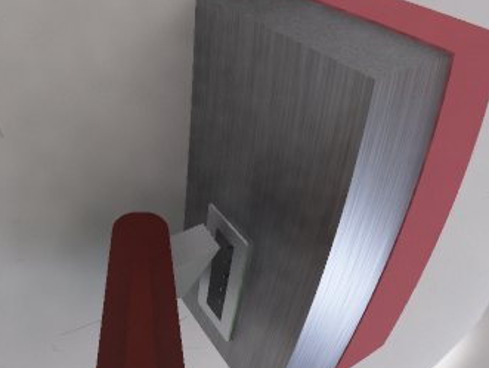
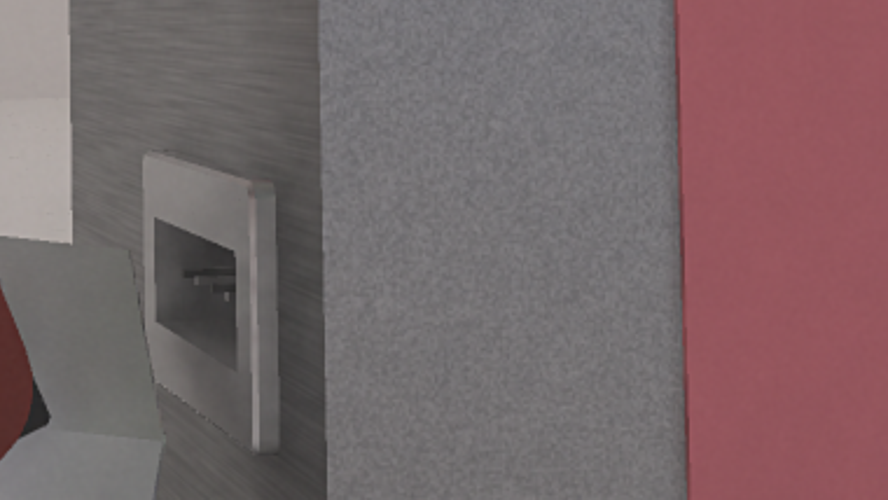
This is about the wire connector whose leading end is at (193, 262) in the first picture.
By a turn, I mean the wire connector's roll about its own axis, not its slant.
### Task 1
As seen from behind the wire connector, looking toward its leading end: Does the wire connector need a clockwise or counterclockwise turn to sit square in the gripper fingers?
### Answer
counterclockwise

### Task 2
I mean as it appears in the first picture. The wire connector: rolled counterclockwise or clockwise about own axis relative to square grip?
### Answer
clockwise

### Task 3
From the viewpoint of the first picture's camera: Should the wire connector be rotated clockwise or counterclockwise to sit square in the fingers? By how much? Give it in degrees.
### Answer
counterclockwise, 20.2°

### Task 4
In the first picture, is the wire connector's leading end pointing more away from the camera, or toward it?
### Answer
away
